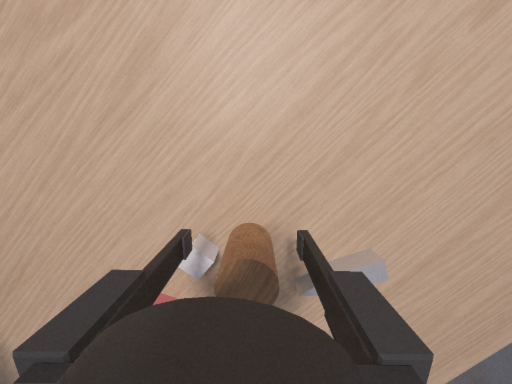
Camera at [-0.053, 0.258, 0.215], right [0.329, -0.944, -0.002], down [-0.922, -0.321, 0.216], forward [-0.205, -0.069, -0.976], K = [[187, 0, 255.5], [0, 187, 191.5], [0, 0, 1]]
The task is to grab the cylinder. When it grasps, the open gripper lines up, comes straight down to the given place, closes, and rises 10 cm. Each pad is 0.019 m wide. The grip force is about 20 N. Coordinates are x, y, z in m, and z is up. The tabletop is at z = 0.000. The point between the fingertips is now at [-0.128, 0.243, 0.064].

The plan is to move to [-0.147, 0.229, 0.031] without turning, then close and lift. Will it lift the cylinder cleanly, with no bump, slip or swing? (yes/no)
yes

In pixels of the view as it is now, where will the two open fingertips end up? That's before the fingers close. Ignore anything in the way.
[210, 245] and [295, 245]
